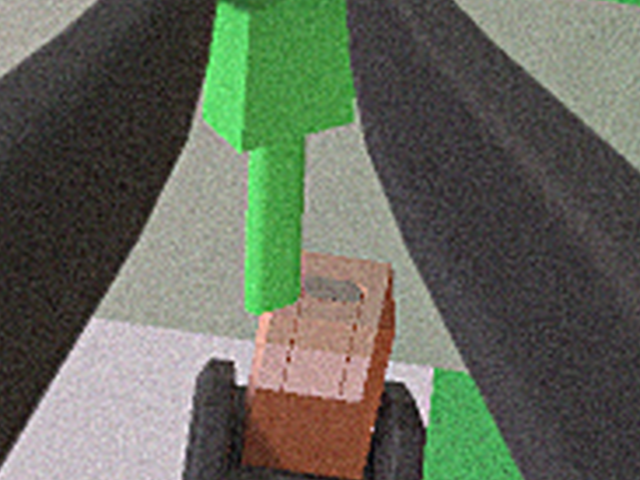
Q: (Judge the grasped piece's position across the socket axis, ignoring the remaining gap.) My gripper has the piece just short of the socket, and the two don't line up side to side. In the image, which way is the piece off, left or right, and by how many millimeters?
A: Left, 4.9 mm
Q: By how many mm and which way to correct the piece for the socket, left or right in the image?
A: 4.9 mm right
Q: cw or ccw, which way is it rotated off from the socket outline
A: ccw
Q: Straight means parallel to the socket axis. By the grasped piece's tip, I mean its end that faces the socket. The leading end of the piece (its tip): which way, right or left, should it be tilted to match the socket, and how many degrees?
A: Left, 8.5°
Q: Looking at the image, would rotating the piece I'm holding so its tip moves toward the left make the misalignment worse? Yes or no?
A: No
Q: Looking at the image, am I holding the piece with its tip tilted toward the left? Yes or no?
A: No
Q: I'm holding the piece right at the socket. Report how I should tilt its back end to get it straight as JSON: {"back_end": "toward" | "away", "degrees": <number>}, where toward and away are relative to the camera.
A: {"back_end": "toward", "degrees": 7.7}
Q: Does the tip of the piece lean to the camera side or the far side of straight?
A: It leans to the camera side, by 7.7°.
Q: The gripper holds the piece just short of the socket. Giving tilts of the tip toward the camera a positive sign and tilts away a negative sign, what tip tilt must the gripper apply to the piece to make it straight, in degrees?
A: -7.7°
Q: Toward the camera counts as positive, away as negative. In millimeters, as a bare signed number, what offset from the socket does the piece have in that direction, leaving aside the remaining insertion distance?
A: 9.1
